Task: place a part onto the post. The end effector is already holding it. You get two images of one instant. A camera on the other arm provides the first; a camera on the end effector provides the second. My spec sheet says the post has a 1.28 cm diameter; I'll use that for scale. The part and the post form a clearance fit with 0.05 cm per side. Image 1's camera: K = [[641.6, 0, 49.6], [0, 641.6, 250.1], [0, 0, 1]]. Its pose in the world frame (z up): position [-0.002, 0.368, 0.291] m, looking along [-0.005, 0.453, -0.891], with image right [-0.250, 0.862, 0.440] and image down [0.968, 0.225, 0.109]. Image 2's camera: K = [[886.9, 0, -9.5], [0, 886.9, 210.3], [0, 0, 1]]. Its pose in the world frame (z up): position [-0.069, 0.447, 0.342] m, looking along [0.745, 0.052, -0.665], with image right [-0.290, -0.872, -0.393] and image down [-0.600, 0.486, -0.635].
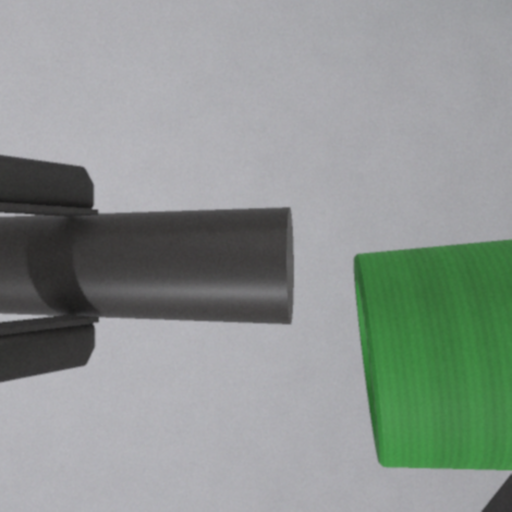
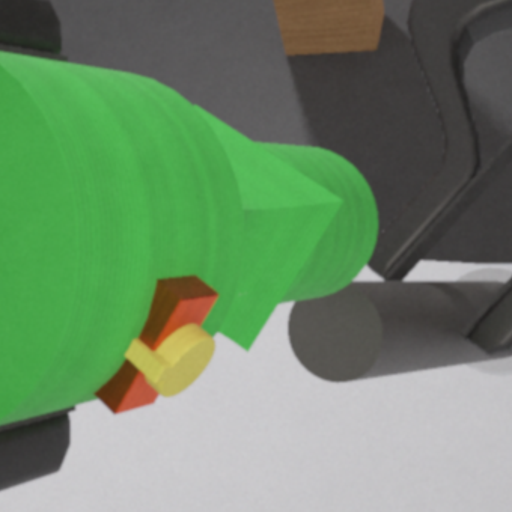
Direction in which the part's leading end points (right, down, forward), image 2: [0.71, -0.01, 0.71]
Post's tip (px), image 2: [333, 331]
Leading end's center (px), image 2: [302, 222]
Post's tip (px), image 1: [290, 265]
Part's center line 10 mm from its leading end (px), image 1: [498, 352]
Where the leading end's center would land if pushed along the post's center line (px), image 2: [330, 224]
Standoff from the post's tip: 7 mm
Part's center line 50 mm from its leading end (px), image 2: [25, 234]
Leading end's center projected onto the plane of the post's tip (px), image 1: [284, 353]
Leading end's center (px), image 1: [365, 357]
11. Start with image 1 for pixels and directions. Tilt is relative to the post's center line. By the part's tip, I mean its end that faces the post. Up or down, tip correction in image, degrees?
Up 6°
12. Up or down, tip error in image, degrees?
Down 6°
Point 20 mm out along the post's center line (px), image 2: [242, 338]
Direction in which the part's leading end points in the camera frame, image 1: [-0.91, 0.11, 0.39]
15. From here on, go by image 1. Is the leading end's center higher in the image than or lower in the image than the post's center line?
Lower
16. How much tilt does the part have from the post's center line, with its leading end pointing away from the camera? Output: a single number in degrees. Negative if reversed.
0
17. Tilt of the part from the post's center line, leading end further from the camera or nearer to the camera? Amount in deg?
0 deg
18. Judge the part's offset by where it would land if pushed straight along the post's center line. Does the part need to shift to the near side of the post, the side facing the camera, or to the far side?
far
